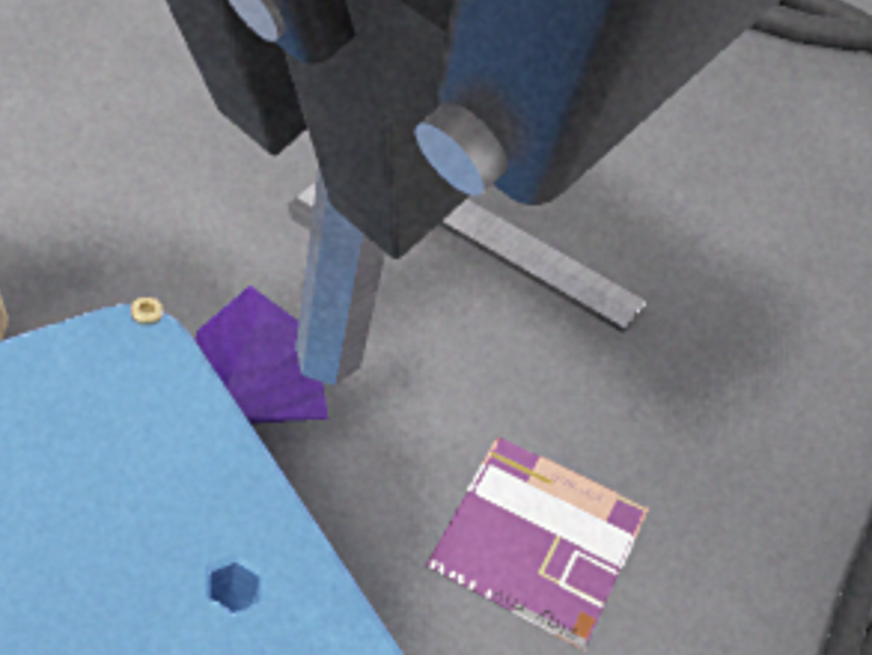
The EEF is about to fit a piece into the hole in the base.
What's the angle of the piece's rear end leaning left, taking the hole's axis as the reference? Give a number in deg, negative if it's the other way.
+4.4
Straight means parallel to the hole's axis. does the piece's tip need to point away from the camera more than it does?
no
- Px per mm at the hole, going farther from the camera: 6.3
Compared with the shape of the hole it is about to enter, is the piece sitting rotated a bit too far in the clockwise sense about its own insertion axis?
No
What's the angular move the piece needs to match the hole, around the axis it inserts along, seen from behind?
10.7 degrees clockwise
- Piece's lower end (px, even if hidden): [327, 359]
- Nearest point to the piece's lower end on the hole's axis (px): [289, 387]
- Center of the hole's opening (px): [236, 584]
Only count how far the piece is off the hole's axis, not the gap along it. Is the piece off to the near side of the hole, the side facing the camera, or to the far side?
far
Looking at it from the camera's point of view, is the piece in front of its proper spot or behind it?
behind
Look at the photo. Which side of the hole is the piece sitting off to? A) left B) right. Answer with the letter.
B
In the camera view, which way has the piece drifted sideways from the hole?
To the right
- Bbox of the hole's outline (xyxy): [210, 560, 261, 608]
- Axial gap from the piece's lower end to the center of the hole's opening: 43.2 mm
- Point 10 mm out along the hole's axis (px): [246, 547]
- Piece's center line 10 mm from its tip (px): [337, 303]
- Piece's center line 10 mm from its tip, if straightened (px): [347, 295]
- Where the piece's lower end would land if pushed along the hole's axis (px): [266, 560]
